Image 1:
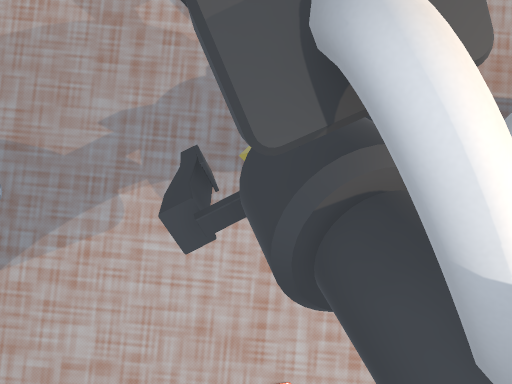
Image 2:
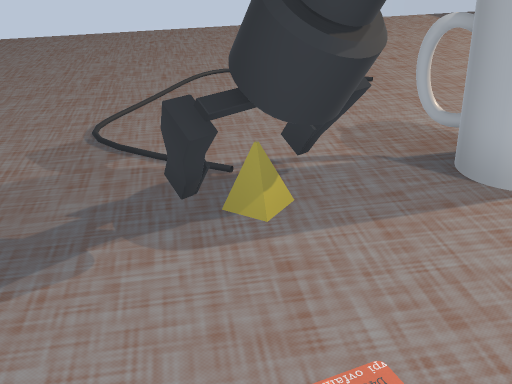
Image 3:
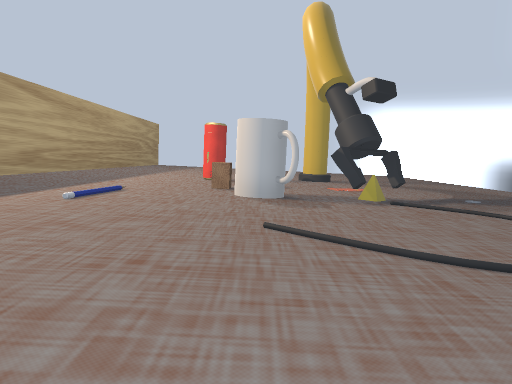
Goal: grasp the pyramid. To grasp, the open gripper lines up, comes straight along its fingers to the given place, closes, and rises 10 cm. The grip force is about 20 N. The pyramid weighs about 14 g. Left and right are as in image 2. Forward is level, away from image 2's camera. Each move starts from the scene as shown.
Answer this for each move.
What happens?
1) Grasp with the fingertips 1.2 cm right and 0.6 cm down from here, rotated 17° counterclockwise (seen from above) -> It's held firmly, and lifts cleanly.
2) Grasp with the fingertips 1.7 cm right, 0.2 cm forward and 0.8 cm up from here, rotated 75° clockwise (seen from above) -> It slips out as the fingers close.
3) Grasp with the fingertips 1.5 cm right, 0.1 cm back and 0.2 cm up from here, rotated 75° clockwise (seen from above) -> It's held firmly, and lifts cleanly.
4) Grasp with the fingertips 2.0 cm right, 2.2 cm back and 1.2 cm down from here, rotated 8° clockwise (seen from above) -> It slips out as the fingers close.
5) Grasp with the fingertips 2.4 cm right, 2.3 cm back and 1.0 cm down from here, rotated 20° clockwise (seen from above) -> It slips out as the fingers close.
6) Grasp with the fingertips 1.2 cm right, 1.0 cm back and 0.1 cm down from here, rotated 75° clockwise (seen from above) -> It's held firmly, and lifts cleanly.
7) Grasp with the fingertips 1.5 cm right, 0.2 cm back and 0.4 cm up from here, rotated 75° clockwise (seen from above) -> It's held firmly, and lifts cleanly.
